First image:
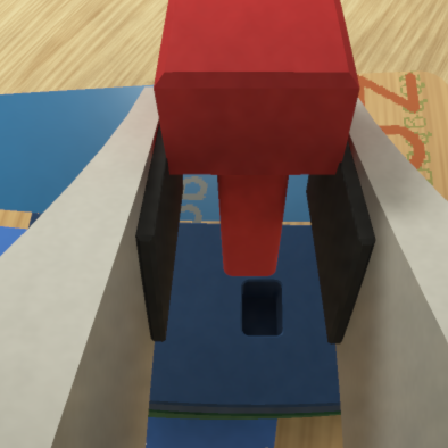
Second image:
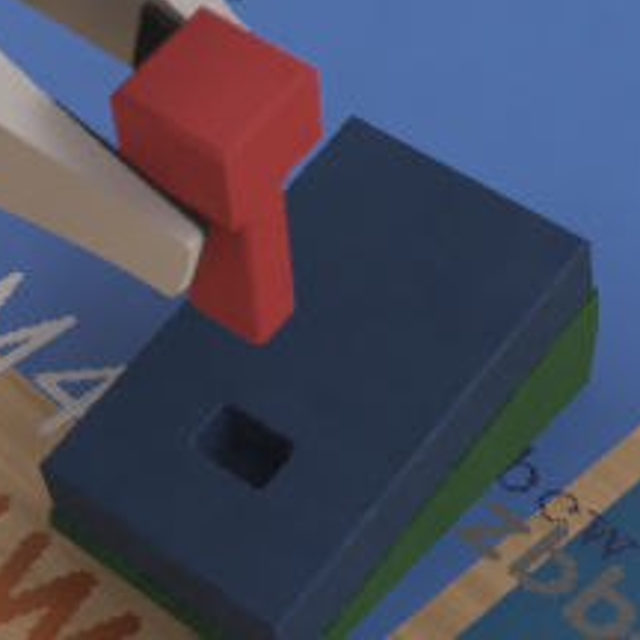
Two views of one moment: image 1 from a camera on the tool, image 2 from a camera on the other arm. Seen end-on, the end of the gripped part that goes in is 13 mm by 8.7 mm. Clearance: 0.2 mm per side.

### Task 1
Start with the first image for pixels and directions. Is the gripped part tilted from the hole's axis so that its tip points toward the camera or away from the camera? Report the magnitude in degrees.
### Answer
Toward, 1°
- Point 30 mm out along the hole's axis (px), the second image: [214, 334]
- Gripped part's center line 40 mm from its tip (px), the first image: [254, 78]

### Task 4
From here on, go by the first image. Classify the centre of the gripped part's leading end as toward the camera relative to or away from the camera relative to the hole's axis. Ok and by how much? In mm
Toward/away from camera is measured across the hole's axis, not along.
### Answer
Away, 0.5 mm
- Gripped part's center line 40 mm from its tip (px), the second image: [218, 123]
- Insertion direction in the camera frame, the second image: [0.20, 0.67, 0.71]
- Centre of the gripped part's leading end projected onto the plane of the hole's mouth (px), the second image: [269, 426]
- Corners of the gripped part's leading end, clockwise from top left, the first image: [228, 213], [270, 213], [272, 274], [227, 274]
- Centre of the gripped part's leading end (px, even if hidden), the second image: [241, 304]
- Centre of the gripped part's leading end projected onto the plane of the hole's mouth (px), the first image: [241, 301]
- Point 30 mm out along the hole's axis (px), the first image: [275, 257]
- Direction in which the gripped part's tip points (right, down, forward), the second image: [0.15, 0.69, 0.71]
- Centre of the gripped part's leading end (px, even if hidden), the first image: [249, 243]
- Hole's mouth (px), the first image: [262, 307]
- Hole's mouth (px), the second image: [242, 444]
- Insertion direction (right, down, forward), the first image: [-0.02, 0.65, 0.76]
